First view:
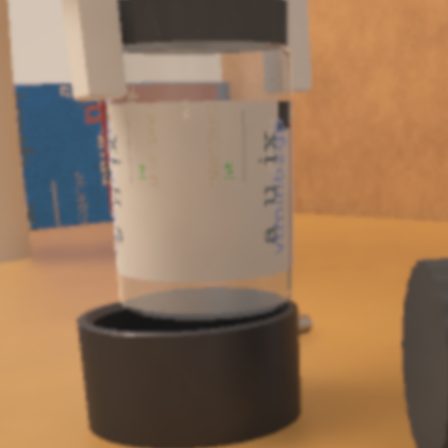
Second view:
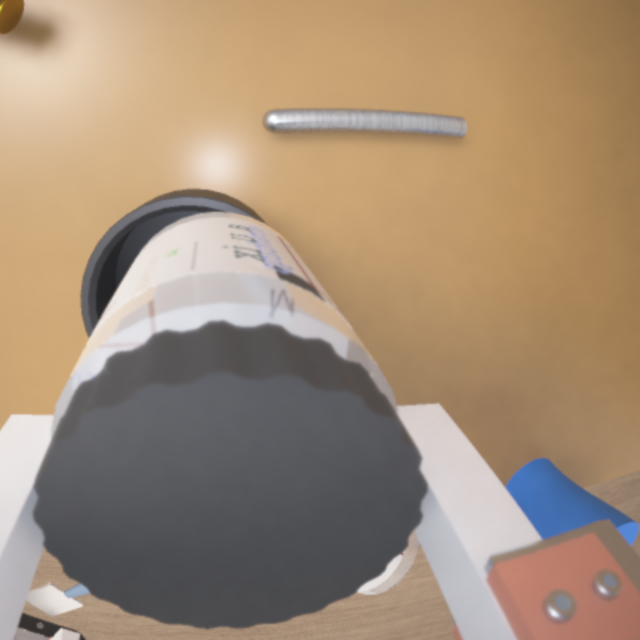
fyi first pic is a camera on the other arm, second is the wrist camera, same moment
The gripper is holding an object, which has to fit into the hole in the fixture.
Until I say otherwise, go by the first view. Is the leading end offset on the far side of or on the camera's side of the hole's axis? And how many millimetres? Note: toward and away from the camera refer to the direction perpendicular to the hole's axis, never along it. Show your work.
The first view: leading end at (206, 301), hole at (187, 310)
The second view: leading end at (217, 301), hole at (188, 309)
Let g be the gap along the axis, d the offset away from the first view's camera, and s the offset to the right in the first view
s ≈ 6.2 mm
In the first view it looks 2.4 mm out along the axis: 0.98 g + 0.18 d = 2.4
In the second view it looks -3.8 mm out along the axis: 0.35 g - 0.88 d + 0.33 s = -3.8
Solving: g = 1.1 mm, d = 7.1 mm
=> Far side, 7.1 mm
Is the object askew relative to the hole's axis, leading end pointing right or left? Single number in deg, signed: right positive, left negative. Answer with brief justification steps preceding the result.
Leading end at (206, 301)
50 mm back along its center line: (200, 138)
If it were straight, that would be at (195, 138)
The difference has a component of 5.2 px right
At about 3.3 px/mm, that's 5.2 / 3.3 = 1.6 mm
Its tail end leans asin(1.6 / 50) = 2° that way, so its leading end points left
=> -2
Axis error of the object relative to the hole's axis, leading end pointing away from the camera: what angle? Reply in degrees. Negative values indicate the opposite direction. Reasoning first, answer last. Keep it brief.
If it were straight, the object would be seen about 80° from end-on
It's seen about 79° from end-on
Its tail end leans 80 - 79 = 1° towards the camera, so its leading end points away from the camera
=> 1
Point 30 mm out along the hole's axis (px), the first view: (180, 212)
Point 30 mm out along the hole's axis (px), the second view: (181, 351)
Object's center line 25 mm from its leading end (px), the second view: (219, 337)
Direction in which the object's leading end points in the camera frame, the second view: [-0.10, -0.48, 0.87]
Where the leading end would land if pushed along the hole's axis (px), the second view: (217, 300)
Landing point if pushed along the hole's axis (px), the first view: (206, 305)
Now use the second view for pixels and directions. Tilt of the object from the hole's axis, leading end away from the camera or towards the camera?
Towards
